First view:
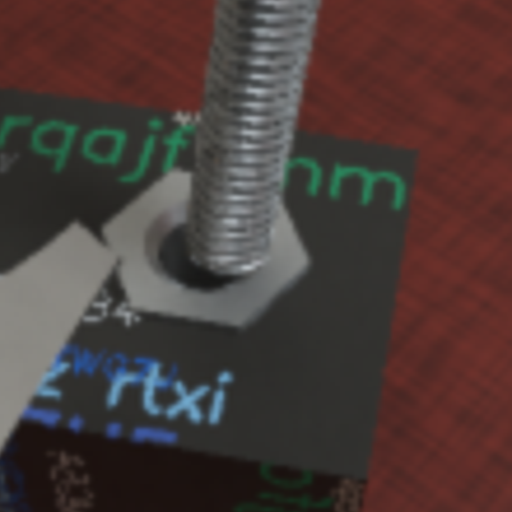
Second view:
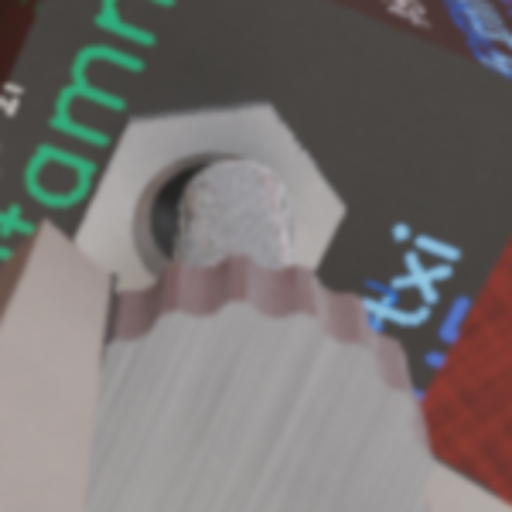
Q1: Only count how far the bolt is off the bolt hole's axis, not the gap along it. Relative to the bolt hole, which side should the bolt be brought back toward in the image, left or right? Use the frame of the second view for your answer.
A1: Left
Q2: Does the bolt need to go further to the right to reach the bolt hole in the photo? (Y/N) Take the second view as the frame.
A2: N
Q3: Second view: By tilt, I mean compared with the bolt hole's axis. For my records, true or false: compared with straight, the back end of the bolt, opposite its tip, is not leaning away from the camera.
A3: True
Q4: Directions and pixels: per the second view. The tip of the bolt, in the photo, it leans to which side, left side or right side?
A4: right
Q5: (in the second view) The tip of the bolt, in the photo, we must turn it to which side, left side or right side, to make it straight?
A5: left
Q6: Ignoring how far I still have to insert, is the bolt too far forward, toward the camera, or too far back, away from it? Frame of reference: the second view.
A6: It's too far forward.
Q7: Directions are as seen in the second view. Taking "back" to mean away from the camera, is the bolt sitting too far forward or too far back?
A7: too far forward
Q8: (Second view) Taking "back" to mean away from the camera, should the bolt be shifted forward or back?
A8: back
